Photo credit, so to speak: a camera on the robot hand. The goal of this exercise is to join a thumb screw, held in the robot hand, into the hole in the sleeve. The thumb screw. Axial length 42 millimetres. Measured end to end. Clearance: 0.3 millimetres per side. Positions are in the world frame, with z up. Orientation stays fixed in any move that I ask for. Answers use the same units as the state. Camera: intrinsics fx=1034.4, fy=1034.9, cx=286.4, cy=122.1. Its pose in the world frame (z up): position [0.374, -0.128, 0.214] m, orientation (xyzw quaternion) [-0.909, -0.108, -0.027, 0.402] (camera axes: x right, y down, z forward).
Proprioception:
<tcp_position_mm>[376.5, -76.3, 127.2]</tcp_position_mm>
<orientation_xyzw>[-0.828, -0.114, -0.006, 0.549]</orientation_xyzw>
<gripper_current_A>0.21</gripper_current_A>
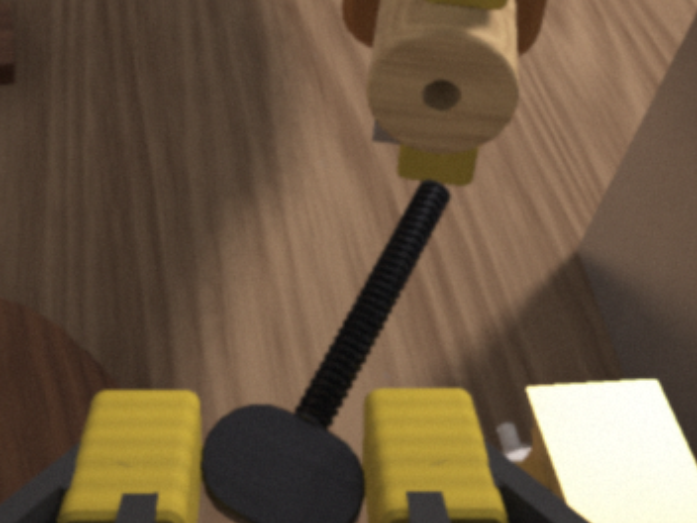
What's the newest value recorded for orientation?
[-0.828, -0.114, -0.006, 0.549]
